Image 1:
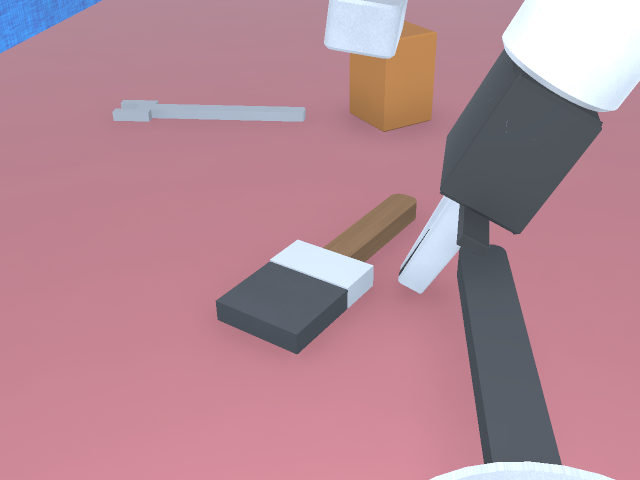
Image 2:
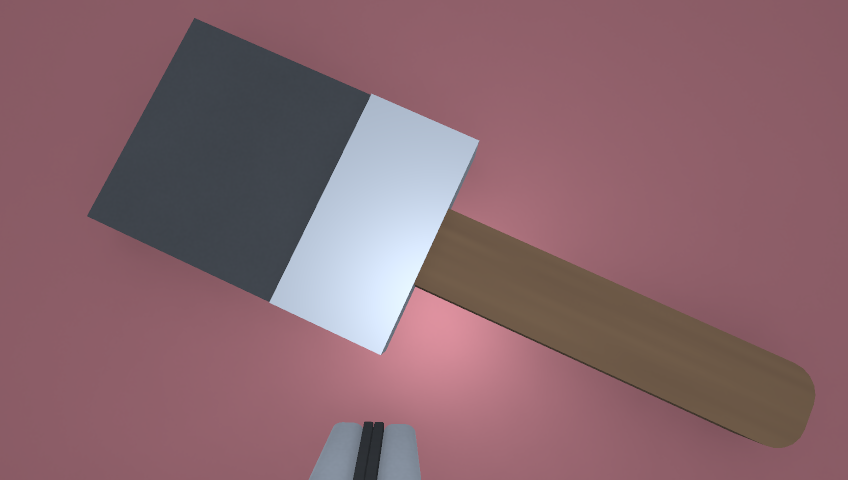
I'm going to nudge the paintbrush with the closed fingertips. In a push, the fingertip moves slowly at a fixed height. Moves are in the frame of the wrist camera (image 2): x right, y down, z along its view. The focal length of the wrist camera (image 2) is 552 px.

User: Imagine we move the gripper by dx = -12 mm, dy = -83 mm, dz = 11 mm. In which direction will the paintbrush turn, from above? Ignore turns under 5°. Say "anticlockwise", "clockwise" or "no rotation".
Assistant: clockwise

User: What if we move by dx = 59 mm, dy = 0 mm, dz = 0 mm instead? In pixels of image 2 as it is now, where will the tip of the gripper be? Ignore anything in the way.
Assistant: [650, 449]

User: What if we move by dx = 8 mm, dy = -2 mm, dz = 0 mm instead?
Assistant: [414, 437]
